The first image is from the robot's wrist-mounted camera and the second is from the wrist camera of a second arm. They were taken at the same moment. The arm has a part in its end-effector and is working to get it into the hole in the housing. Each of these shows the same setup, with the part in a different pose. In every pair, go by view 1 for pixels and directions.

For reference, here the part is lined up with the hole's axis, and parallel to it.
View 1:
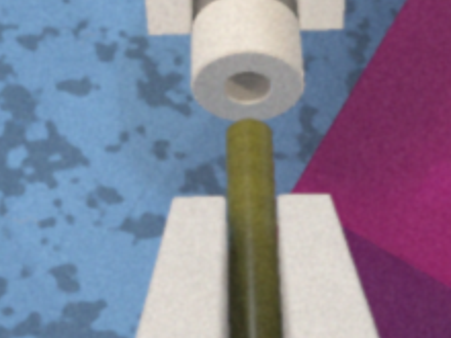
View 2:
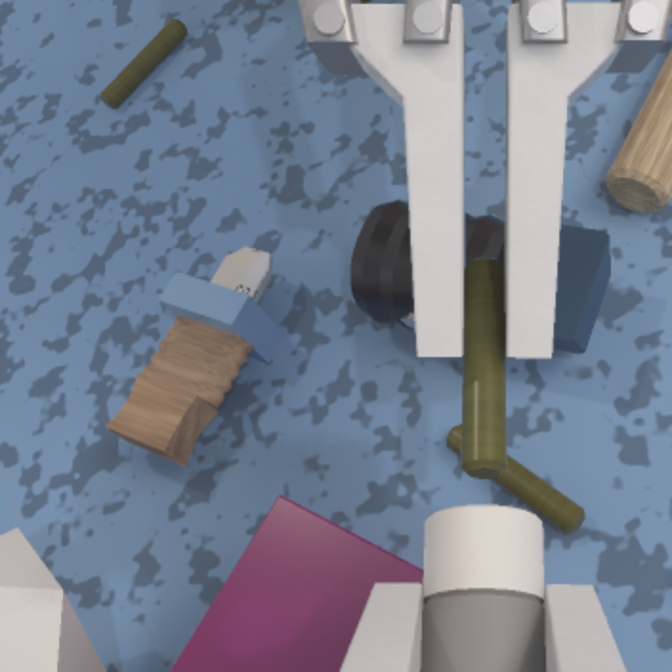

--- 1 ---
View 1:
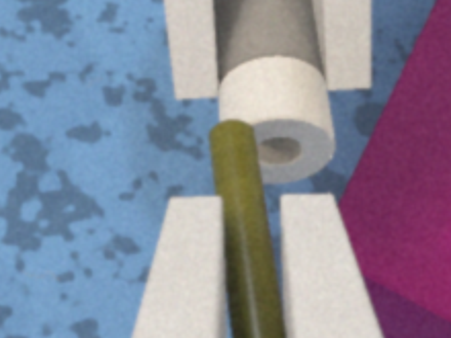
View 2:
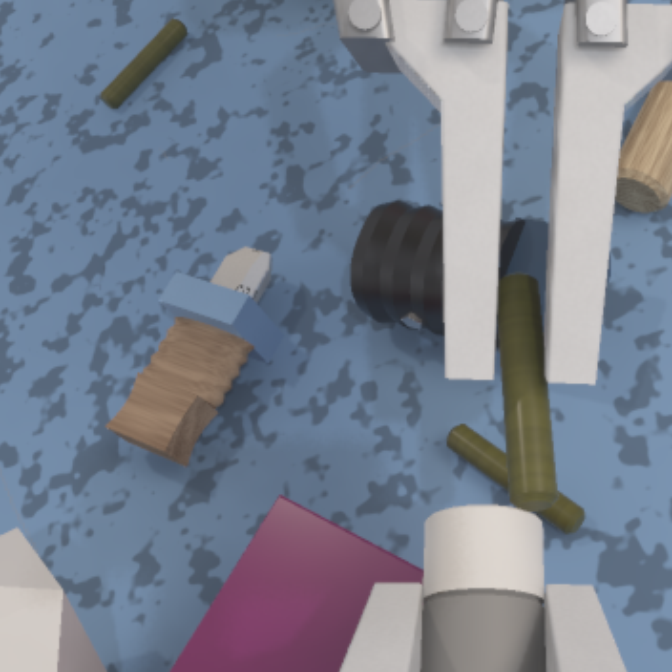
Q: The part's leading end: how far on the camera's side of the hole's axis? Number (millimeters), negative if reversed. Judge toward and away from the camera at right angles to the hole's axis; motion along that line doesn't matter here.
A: +7.6

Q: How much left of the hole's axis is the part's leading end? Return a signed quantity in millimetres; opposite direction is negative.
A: +7.2
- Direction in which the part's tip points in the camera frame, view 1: [-0.09, -0.69, 0.72]

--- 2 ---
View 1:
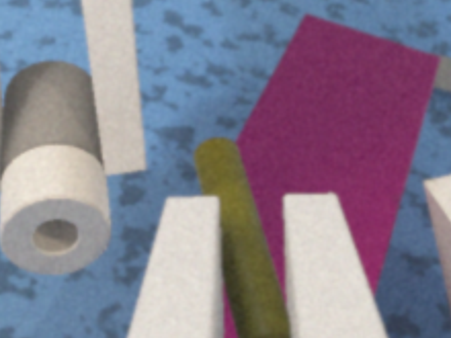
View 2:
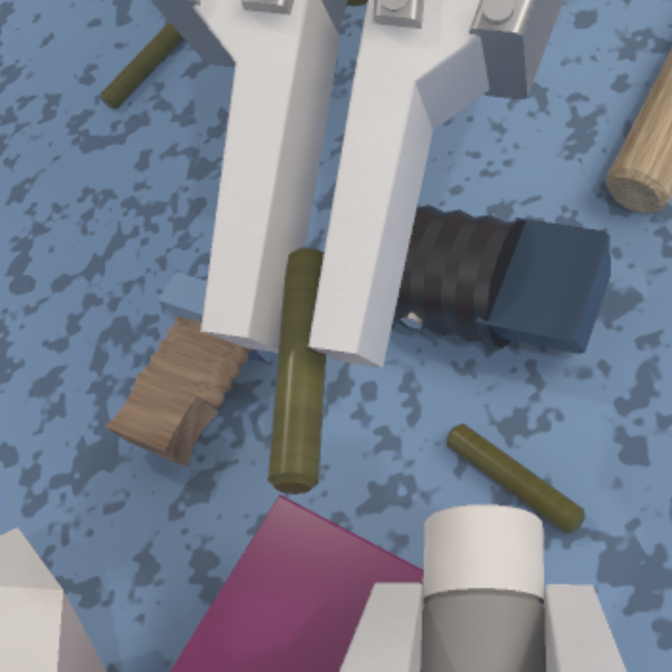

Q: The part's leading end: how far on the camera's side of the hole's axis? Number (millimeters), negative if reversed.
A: +14.5

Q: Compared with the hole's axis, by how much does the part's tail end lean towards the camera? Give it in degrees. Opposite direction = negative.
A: 0

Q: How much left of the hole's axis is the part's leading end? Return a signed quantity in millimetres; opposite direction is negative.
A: -27.1
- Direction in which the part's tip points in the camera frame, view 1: [-0.17, -0.51, 0.85]

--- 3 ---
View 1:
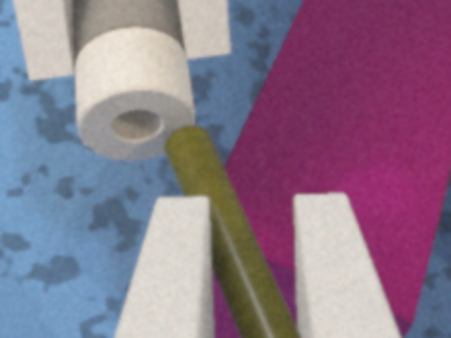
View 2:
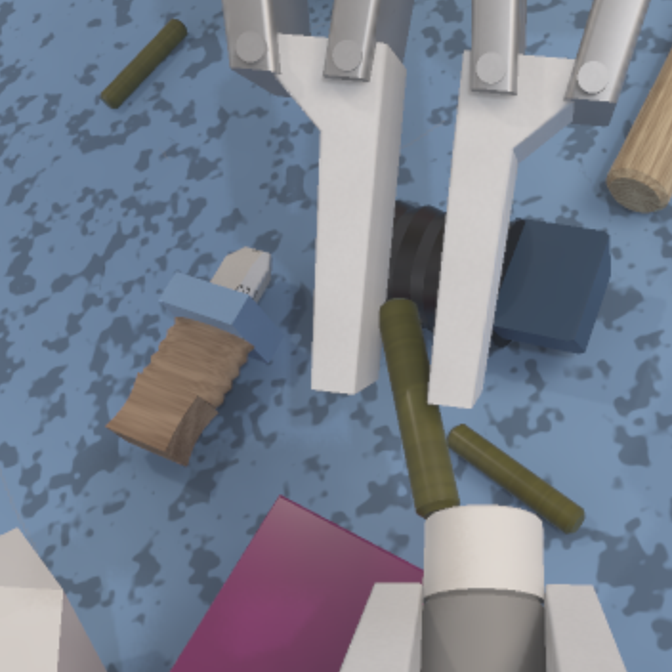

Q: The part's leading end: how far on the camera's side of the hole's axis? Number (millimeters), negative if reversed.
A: -1.6

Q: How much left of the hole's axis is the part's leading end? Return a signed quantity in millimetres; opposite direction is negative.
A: -7.0
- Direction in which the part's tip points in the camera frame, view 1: [-0.34, -0.64, 0.69]

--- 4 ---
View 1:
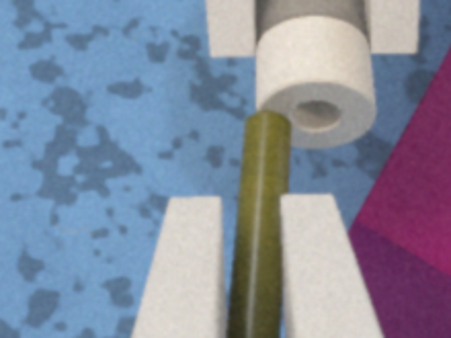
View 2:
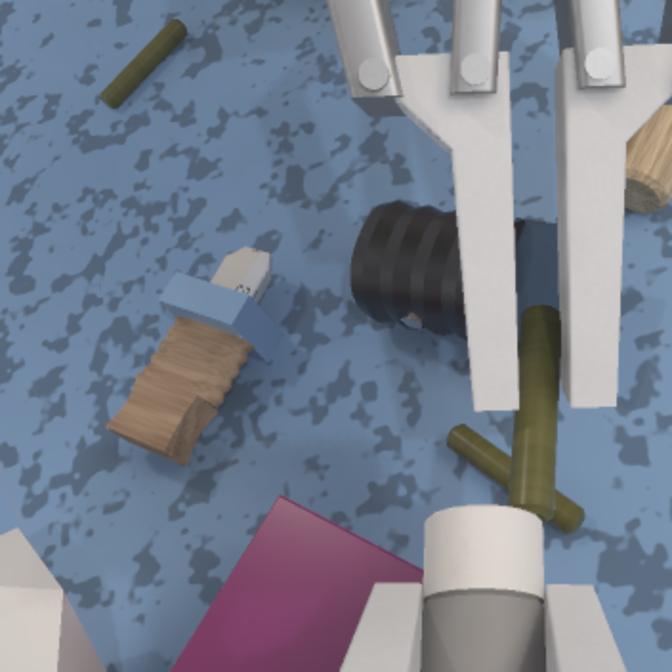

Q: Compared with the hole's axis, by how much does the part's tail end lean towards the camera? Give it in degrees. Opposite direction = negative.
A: -5

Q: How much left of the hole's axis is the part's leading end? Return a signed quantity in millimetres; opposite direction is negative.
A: +7.2
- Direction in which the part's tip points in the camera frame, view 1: [0.11, -0.77, 0.62]

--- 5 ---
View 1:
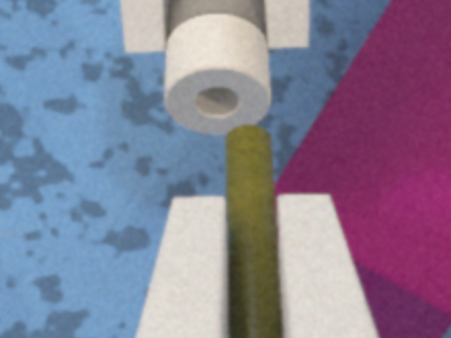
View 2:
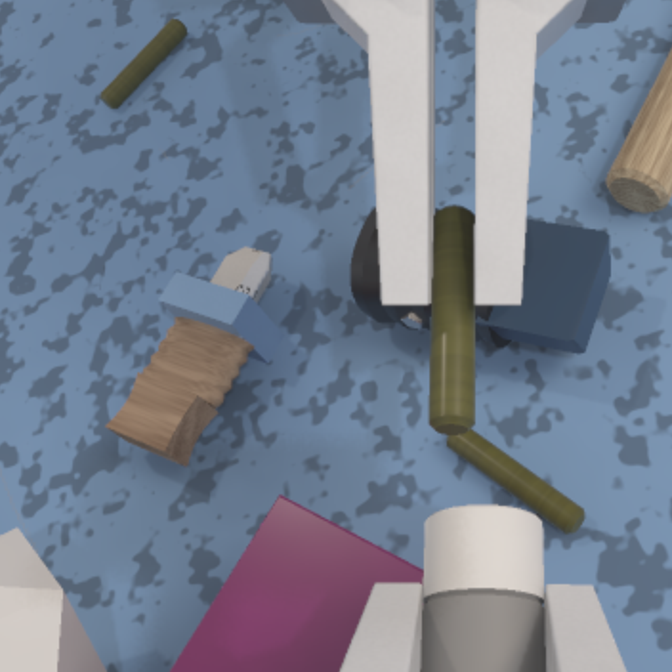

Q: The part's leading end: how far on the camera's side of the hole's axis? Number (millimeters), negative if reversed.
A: +7.0

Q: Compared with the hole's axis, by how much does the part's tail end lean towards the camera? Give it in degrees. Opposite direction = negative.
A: +3

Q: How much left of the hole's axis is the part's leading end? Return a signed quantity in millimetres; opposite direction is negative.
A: -4.9
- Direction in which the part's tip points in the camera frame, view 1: [0.01, -0.63, 0.78]
